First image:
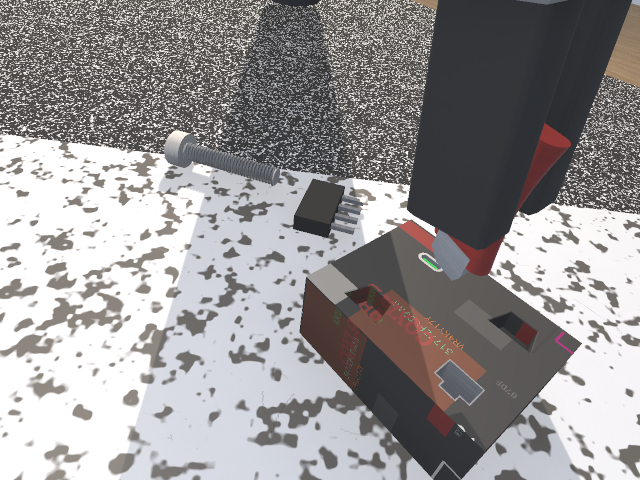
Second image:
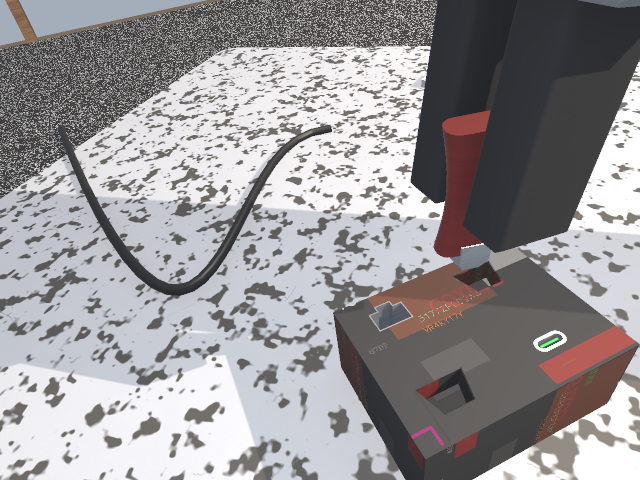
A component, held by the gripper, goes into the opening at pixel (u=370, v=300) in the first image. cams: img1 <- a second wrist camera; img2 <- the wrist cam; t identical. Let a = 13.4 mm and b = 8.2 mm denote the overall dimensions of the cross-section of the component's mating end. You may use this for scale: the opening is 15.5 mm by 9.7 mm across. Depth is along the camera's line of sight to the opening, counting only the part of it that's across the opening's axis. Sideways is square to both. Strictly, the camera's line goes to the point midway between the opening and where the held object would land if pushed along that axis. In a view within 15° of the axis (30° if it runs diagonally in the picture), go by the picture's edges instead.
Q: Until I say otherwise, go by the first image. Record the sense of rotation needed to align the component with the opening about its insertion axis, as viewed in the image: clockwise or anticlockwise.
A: anticlockwise
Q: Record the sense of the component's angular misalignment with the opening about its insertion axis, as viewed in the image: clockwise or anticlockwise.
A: clockwise
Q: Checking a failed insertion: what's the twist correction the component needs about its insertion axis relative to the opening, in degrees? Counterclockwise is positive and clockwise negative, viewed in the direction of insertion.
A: 15.8°
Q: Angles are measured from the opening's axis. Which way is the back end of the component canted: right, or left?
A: It's canted right.
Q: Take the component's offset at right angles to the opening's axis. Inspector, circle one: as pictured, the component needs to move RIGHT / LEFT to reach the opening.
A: Left
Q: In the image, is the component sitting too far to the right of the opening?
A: Yes
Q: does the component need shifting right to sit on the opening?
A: no
